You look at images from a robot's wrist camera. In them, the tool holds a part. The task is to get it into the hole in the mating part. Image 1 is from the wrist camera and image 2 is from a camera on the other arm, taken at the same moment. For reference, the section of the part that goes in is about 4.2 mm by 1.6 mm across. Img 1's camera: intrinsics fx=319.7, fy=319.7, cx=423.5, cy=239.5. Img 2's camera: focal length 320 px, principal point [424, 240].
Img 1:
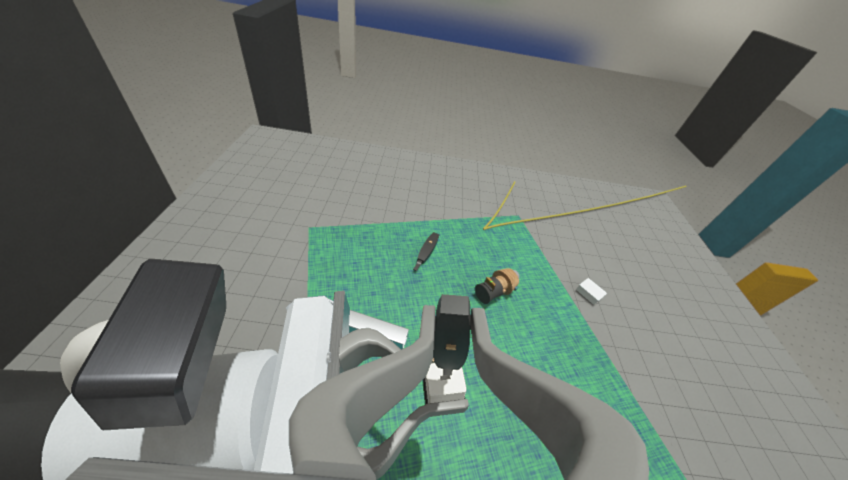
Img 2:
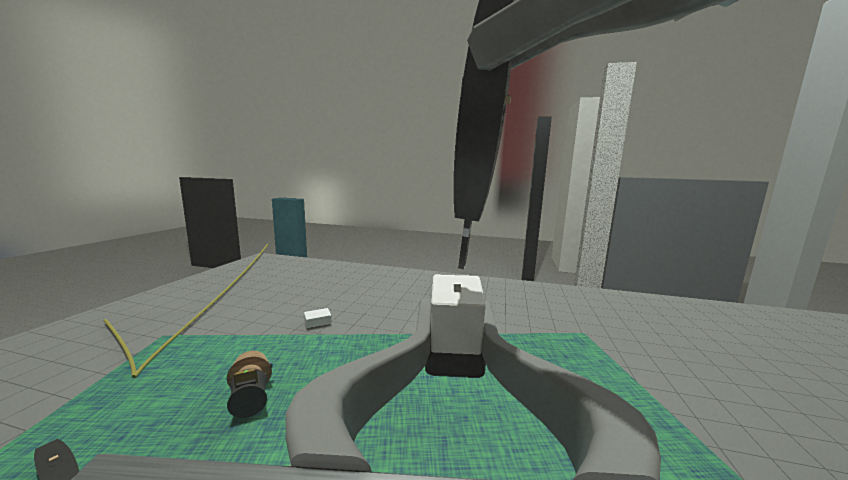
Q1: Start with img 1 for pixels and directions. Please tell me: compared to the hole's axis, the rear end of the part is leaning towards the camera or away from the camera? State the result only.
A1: Towards
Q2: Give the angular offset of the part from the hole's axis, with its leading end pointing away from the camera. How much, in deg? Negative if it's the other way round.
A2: +4
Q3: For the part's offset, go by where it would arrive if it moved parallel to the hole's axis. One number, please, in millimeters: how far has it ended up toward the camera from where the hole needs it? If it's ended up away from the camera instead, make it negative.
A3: +0.8 mm
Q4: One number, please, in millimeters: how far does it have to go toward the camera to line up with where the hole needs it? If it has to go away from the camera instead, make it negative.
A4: -0.8 mm
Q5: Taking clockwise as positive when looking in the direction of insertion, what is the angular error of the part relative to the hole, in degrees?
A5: 13°
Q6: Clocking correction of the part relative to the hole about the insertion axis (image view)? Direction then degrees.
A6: CCW 13 deg
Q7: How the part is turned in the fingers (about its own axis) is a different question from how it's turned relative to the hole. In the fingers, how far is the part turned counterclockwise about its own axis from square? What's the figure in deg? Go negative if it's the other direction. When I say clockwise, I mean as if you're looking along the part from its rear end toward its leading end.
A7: -2
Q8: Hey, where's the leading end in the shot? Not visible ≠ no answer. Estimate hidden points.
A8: [447, 373]
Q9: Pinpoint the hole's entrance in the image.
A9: [445, 377]
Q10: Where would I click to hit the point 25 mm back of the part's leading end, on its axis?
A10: [449, 351]
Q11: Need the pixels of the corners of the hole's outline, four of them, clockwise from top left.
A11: [439, 375], [450, 374], [451, 379], [440, 380]
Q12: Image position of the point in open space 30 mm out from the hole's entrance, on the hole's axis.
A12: [448, 347]
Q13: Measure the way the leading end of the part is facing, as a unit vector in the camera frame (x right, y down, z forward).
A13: [0.02, 0.64, 0.77]
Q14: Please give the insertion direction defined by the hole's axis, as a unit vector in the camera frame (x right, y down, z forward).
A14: [0.00, 0.70, 0.72]
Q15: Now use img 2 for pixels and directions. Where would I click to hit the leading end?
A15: [462, 265]
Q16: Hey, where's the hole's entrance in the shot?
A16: [457, 288]
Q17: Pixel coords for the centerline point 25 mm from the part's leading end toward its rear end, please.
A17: [474, 174]
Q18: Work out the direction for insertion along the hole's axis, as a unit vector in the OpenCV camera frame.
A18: [-0.01, 0.94, 0.35]
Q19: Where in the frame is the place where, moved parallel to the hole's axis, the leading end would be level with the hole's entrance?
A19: [460, 287]
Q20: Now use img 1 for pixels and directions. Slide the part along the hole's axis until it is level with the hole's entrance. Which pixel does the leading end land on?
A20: [446, 379]
